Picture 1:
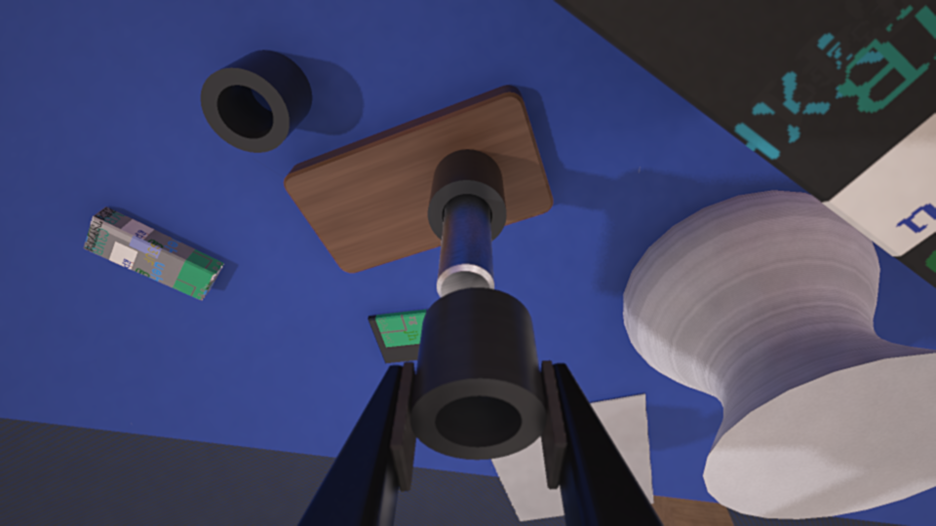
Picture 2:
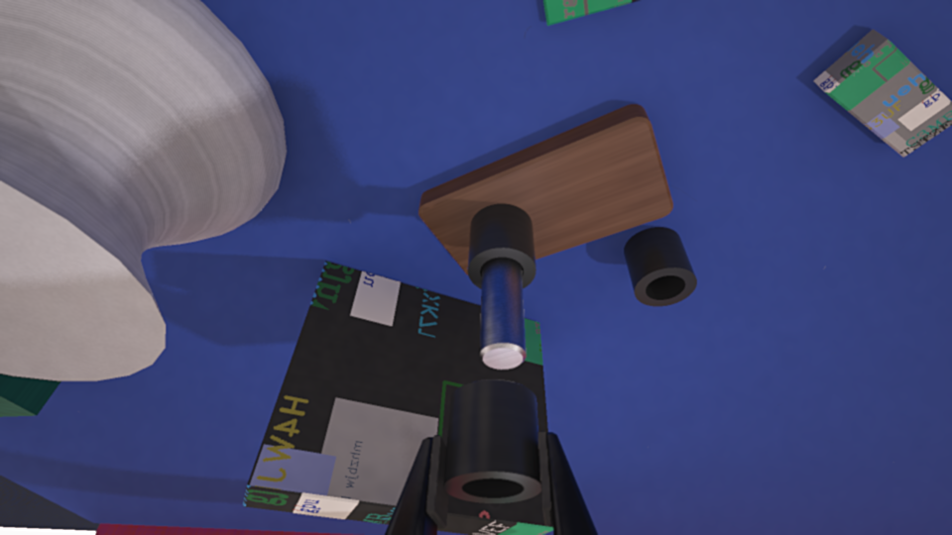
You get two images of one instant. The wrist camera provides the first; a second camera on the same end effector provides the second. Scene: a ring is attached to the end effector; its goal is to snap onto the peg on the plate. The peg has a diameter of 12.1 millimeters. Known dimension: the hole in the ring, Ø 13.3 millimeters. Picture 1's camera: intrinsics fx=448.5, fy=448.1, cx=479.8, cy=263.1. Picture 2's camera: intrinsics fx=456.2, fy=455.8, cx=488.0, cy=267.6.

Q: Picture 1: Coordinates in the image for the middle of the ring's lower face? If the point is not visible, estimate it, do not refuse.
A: (477, 328)
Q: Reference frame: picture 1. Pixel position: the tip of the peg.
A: (465, 290)
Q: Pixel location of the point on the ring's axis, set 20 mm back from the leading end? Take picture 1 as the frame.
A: (478, 421)
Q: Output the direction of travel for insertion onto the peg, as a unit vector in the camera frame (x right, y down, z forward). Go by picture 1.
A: [-0.01, -0.59, 0.80]
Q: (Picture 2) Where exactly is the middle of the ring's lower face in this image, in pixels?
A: (493, 400)
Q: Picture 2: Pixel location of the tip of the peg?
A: (502, 359)
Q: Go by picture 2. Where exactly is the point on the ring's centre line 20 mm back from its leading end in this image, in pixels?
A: (492, 487)
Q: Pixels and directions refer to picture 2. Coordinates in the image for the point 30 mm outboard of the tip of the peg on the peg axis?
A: (504, 480)
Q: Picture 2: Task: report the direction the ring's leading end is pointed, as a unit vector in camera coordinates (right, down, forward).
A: [0.01, -0.74, 0.68]
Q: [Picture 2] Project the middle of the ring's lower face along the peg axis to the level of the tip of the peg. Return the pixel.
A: (493, 359)
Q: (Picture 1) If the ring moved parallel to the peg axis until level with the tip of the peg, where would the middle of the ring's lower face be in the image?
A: (477, 290)
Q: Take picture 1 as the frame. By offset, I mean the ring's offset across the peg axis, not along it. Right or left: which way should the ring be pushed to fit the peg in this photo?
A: It should be pushed to the left.
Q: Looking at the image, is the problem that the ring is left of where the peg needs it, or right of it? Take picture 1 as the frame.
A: It's right of it.
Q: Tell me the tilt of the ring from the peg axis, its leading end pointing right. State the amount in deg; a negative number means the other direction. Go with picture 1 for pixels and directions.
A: 0
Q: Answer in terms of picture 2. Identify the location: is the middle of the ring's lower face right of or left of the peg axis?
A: Left
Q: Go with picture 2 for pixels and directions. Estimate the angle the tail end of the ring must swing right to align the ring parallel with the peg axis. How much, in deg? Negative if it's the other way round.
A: 0
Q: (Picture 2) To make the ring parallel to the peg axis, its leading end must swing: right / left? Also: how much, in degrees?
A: 0°
